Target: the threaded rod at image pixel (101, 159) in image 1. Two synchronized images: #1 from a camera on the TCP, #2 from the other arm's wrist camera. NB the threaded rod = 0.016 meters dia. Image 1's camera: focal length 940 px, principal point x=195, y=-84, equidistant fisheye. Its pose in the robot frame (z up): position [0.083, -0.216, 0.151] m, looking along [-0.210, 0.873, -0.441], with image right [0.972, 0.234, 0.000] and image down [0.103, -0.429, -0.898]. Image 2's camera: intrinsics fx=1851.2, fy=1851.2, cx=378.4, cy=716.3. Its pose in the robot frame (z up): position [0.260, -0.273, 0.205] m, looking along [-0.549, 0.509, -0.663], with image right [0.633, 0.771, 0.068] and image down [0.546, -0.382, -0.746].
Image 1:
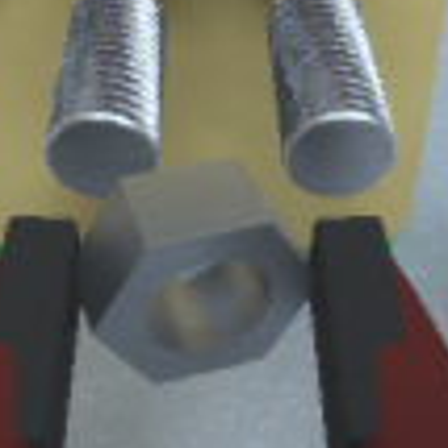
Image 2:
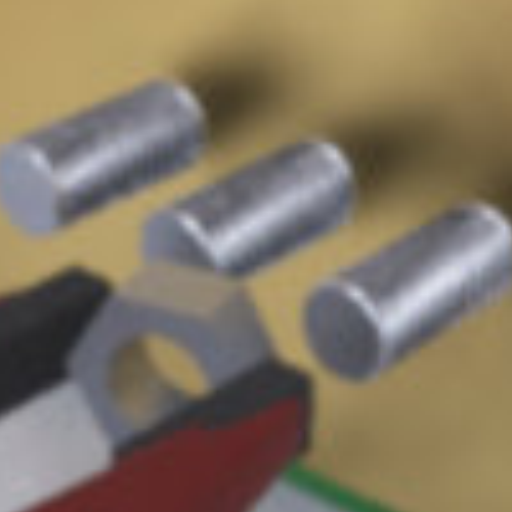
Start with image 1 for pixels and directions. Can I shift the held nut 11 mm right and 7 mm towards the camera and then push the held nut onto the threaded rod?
Not yet. That move goes the wrong way. Tilt the held nut's back end 17 deg left and 4 deg away from the camera, pivoting on its leading end. Shift the held nut 11 mm left and 7 mm towards the camera. Then guide it straight on.
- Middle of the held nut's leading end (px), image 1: x=178, y=238
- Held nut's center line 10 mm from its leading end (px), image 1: x=201, y=289
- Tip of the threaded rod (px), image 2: x=175, y=259
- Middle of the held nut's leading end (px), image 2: x=195, y=346
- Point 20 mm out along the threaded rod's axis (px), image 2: x=82, y=306
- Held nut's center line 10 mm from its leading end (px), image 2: x=167, y=376
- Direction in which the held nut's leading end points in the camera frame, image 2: [0.33, -0.58, 0.74]
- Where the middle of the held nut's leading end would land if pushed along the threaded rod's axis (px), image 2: x=225, y=330
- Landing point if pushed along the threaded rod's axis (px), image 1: x=179, y=203

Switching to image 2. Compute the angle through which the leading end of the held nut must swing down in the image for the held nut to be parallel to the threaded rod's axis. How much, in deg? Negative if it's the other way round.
9

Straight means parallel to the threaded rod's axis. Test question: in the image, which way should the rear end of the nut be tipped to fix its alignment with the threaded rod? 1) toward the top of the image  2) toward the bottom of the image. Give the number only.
1

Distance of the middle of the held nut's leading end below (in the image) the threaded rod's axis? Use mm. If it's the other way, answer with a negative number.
13
